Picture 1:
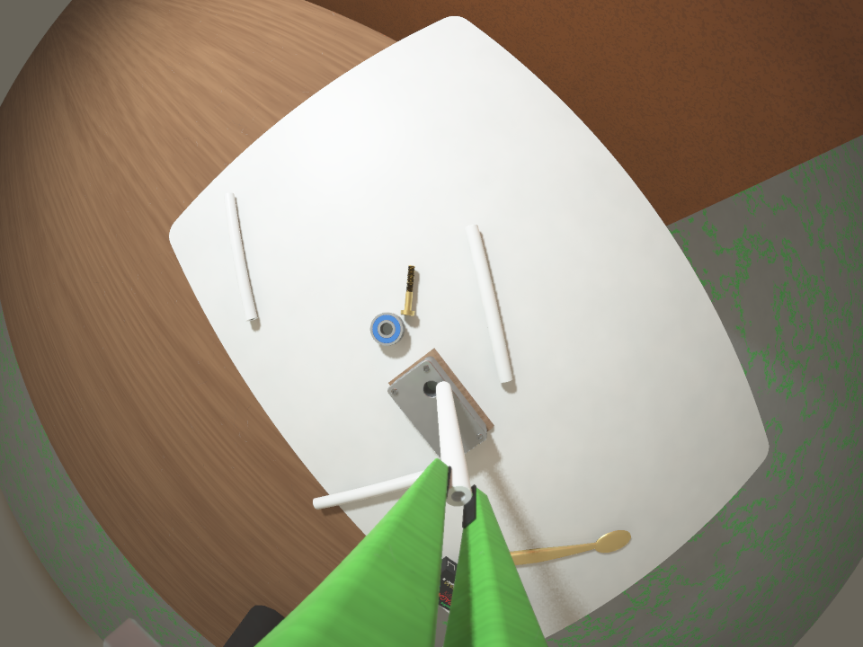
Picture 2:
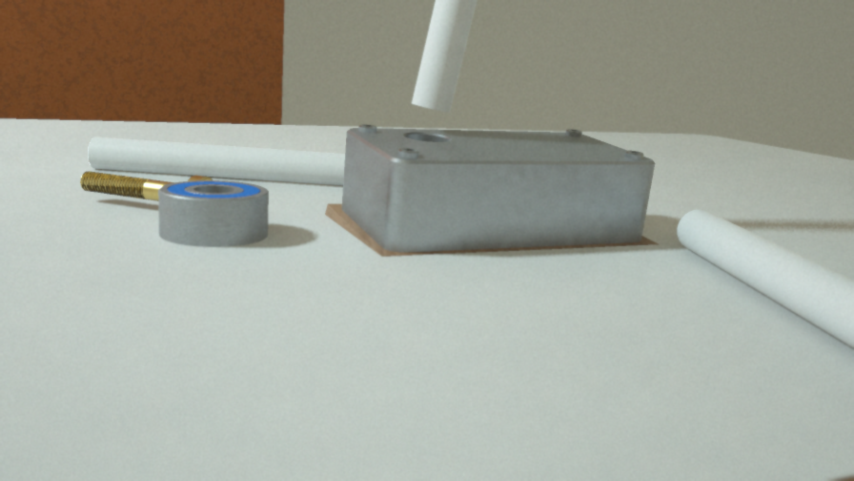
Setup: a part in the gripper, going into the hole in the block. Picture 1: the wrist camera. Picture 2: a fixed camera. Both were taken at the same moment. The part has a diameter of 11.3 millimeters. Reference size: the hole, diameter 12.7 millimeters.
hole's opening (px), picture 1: [431, 389]
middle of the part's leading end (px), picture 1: [443, 388]
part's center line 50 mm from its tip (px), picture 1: [447, 416]
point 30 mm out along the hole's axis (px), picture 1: [426, 399]
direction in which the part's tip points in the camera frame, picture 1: [-0.01, -0.16, 0.99]
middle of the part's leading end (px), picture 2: [430, 107]
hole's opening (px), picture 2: [427, 137]
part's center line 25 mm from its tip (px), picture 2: [451, 20]
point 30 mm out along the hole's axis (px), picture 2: [437, 25]
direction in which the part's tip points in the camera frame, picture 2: [-0.23, 0.95, 0.20]
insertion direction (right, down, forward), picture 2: [-0.09, 0.95, 0.30]
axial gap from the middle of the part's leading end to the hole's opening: 6.7 mm
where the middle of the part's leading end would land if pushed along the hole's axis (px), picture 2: [428, 131]
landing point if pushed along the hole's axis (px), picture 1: [444, 386]
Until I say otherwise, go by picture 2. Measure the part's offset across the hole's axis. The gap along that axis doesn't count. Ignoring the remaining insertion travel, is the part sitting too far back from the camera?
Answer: Yes.
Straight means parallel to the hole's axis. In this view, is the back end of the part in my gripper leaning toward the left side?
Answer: No
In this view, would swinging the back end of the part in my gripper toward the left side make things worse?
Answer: No
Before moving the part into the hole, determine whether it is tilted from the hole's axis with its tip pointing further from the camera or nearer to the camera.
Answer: nearer
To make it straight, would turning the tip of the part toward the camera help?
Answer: No
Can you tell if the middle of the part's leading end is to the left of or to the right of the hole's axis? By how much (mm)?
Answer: right, 0.2 mm
